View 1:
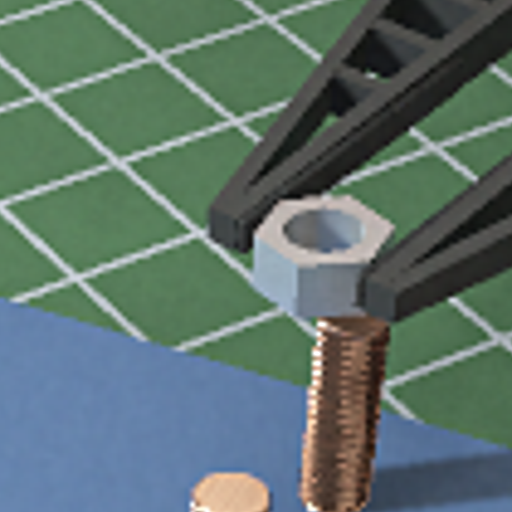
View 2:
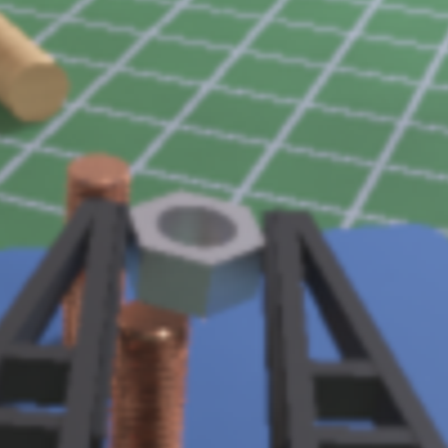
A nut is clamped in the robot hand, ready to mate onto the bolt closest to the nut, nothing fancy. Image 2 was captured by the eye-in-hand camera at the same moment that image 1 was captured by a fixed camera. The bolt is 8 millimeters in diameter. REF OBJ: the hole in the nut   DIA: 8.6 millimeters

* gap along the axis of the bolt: 3.1 mm
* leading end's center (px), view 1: [321, 285]
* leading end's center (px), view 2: [188, 282]
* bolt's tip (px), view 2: [153, 315]
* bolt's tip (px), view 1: [355, 313]
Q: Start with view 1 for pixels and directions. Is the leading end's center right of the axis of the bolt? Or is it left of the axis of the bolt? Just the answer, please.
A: left
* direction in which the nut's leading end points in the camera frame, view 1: [0.05, 0.76, 0.65]
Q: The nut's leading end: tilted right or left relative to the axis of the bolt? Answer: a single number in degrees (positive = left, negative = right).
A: -2.4
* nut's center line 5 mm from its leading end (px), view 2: [194, 241]
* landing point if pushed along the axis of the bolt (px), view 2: [187, 307]
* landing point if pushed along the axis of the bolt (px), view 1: [318, 308]
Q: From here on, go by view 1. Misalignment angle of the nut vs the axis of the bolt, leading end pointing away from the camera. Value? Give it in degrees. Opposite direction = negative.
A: -2.5
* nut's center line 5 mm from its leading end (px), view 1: [323, 244]
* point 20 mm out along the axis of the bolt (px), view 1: [374, 154]
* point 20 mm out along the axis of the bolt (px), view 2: [163, 143]
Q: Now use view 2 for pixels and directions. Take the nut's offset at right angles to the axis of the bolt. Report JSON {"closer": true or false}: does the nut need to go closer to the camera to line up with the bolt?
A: {"closer": true}
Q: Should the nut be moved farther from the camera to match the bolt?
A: No
